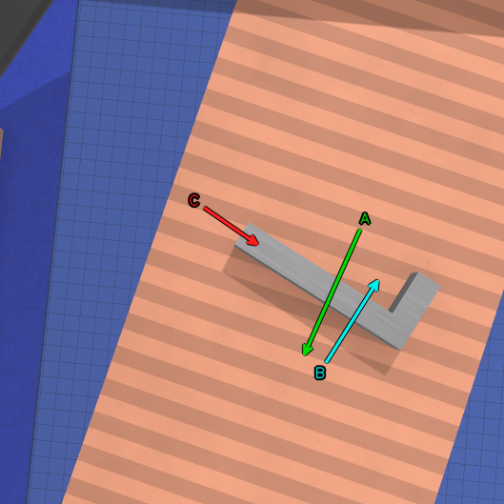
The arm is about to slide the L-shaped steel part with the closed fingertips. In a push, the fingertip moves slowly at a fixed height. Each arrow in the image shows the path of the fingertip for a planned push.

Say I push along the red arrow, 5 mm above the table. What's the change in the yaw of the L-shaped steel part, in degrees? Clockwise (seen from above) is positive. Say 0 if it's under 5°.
0
